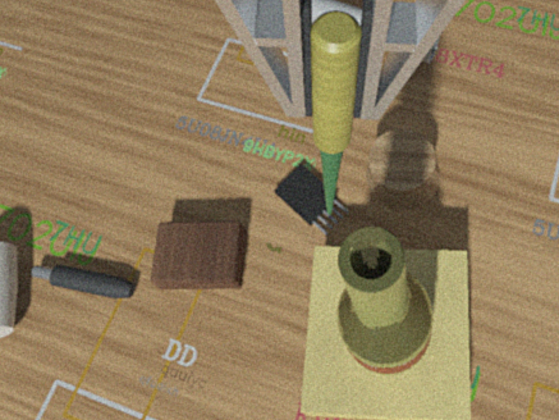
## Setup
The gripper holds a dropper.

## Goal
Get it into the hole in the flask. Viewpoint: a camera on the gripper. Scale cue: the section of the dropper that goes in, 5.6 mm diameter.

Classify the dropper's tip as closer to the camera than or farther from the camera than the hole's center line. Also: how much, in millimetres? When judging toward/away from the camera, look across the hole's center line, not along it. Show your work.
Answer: Leading end at (329, 212), hole at (370, 258)
Gap along the axis ≈ 0.2 mm
Pushed straight in, it lands at (329, 212)
Its miss has a component of 56.2 px farther from the camera
Scale that way ≈ 3.66 px/mm
Offset = 56.2 / 3.66 = 15.4 mm
Answer: Farther, 15.4 mm
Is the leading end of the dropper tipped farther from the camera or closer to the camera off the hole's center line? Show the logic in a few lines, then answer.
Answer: If it were straight, the dropper would be seen about 20° from end-on
It's seen about 18° from end-on
Its top leans 20 - 18 = 2° closer to the camera, so its leading end points farther from the camera
Answer: Farther
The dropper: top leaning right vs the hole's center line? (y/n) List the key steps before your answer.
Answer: Leading end at (329, 212)
50 mm back along its center line: (332, 134)
If it were straight, that would be at (300, 133)
The difference has a component of 29.7 px right
At about 4.9 px/mm, that's 29.7 / 4.9 = 6.1 mm
Its top leans asin(6.1 / 50) = 7° that way, so its leading end points left
Answer: Yes
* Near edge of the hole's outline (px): (377, 278)
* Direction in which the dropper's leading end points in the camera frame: [-0.05, 0.46, 0.88]
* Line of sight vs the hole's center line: 15°
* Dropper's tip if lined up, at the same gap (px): (370, 258)
